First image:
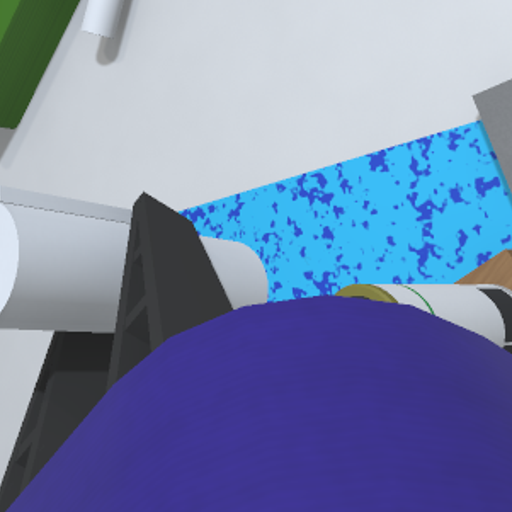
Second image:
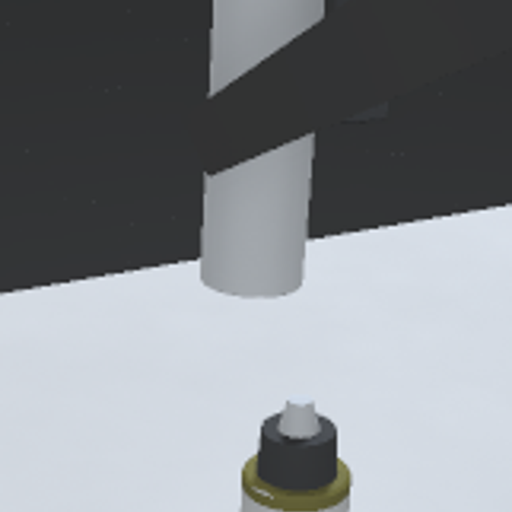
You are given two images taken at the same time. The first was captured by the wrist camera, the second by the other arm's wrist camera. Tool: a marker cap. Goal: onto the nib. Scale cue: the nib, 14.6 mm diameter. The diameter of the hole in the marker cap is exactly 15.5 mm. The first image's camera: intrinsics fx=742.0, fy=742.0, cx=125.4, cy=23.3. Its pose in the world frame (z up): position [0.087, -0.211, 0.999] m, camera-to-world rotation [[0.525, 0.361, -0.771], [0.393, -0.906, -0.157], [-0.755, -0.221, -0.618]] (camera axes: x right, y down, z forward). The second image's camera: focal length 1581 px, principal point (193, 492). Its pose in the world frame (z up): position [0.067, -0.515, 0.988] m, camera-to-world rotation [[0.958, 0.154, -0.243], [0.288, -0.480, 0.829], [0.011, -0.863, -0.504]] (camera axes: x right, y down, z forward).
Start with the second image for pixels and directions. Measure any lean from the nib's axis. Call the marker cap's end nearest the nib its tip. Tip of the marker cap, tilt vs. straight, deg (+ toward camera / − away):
4.4°
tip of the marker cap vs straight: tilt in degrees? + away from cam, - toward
-4.4°
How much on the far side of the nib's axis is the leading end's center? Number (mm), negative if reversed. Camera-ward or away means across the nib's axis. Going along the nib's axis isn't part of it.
6
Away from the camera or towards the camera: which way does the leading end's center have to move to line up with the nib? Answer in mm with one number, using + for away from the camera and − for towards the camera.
-6
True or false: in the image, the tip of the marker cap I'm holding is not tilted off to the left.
False
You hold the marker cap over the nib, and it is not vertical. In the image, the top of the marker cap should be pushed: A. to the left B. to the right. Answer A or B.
A
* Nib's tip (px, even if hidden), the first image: (321, 334)
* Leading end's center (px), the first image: (231, 288)
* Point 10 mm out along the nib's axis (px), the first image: (290, 336)
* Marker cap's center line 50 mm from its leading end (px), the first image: (25, 267)
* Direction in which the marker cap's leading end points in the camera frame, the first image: [0.71, 0.29, 0.64]
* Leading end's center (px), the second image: (251, 281)
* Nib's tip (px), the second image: (300, 399)
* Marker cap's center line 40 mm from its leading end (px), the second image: (266, 41)
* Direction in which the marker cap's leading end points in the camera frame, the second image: [-0.04, 0.90, 0.44]
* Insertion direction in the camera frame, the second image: [-0.01, 0.86, 0.50]
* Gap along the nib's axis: 19 mm
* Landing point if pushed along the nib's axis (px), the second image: (248, 383)
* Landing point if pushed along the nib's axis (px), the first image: (293, 288)
